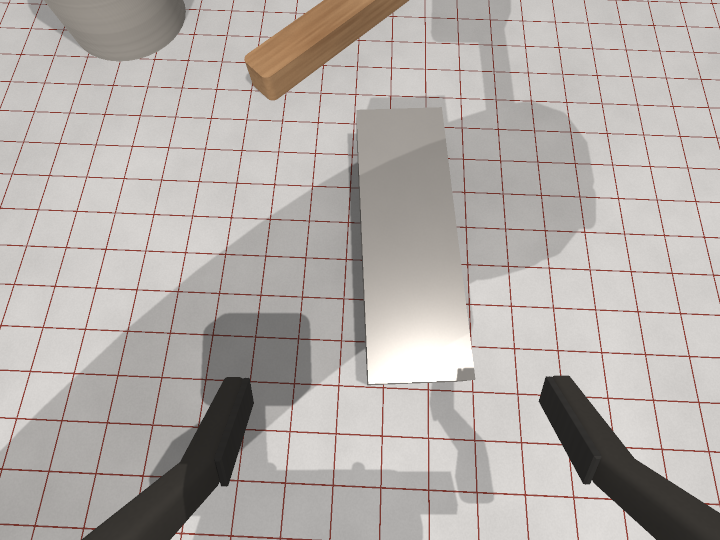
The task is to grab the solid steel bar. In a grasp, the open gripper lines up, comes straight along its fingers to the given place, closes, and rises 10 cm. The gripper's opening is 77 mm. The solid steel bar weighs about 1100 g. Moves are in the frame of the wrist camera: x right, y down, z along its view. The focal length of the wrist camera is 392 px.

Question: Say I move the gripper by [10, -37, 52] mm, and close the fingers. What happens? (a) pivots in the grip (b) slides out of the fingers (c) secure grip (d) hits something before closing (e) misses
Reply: e

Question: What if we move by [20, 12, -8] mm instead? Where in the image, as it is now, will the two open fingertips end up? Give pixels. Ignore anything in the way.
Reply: [323, 448] and [635, 446]

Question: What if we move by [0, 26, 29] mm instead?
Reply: [275, 439] and [502, 438]
